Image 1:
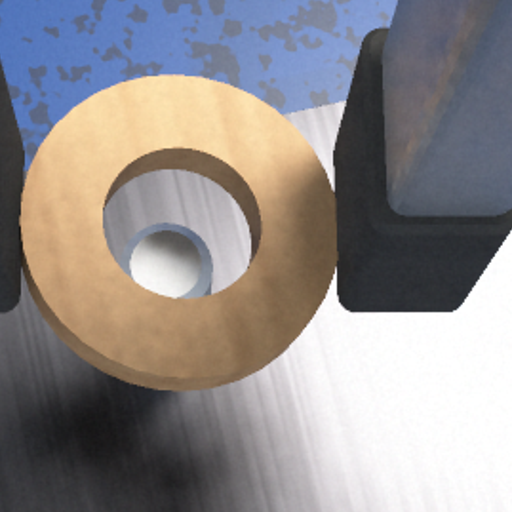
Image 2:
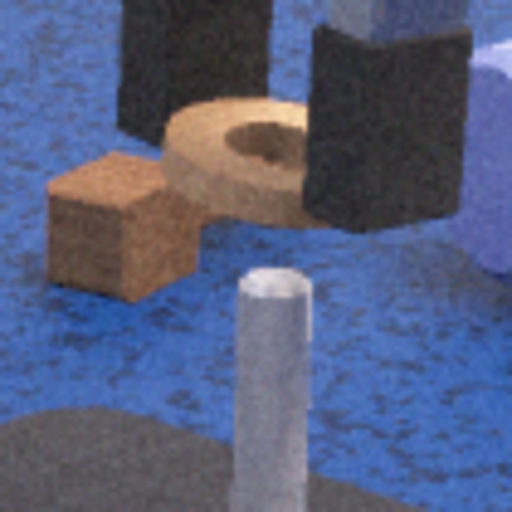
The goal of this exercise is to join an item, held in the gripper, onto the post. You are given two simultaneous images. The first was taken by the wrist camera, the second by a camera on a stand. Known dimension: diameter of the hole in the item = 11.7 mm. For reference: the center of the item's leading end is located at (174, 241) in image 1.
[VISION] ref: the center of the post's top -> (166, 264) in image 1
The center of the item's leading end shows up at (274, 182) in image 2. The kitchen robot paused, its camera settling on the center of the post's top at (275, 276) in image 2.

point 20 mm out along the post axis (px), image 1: (163, 184)
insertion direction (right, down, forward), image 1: [0.00, 0.22, 0.98]
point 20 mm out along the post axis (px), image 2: (281, 84)
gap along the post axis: 0.0103 m
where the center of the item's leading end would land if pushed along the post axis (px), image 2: (271, 280)
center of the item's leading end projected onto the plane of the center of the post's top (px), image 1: (175, 277)
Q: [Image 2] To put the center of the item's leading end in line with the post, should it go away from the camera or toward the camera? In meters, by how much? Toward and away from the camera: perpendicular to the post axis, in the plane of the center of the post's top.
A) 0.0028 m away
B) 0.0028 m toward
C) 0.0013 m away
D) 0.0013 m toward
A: C
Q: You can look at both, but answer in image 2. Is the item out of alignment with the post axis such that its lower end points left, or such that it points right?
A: left
